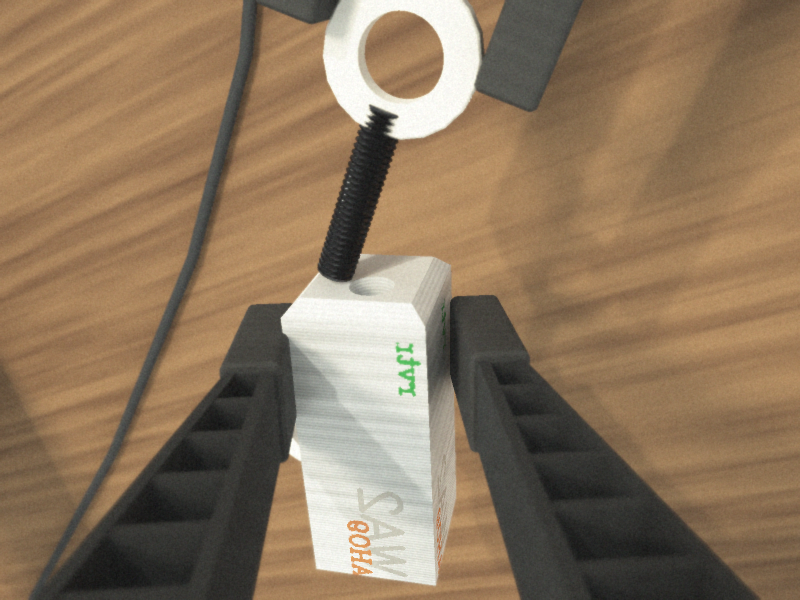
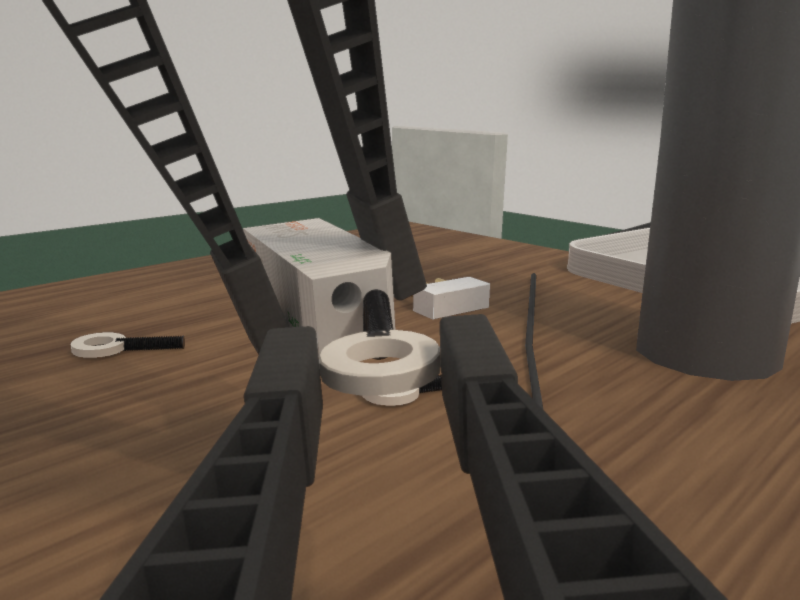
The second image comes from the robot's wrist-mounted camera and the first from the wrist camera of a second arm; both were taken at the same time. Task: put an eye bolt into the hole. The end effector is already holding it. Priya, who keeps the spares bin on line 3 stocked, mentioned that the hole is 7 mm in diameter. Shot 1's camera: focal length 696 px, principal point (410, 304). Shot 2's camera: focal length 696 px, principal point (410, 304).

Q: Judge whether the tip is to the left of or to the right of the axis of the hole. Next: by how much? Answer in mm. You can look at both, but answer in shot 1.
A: 5.5 mm left
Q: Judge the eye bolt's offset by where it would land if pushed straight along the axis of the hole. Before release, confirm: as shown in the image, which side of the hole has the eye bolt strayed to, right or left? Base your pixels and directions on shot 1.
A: Left
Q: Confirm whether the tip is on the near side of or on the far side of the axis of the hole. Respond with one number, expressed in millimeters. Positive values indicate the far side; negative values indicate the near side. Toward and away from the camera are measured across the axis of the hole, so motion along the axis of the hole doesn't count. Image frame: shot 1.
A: 3.7
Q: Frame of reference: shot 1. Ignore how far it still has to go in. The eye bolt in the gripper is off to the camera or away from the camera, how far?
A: Away from the camera, 3.7 mm.
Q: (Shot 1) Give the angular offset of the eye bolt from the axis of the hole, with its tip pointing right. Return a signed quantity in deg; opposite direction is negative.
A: -20
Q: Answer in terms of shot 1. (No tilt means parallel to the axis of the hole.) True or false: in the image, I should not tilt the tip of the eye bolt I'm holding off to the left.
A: True
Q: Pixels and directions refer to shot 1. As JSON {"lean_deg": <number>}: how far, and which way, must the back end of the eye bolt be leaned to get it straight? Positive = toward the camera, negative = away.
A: {"lean_deg": -8}
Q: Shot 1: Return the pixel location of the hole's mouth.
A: (371, 285)
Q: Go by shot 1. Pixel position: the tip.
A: (334, 272)
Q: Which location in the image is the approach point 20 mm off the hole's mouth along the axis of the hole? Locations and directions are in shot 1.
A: (361, 156)
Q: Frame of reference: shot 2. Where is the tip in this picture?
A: (376, 301)
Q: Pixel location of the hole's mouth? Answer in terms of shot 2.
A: (346, 297)
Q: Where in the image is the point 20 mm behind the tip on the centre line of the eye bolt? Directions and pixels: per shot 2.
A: (378, 332)
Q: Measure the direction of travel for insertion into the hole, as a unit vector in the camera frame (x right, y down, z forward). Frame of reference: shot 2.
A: [-0.43, -0.26, 0.86]
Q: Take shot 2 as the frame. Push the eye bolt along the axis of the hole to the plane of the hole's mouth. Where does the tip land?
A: (374, 300)
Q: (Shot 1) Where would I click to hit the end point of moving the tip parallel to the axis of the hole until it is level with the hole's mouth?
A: (335, 279)
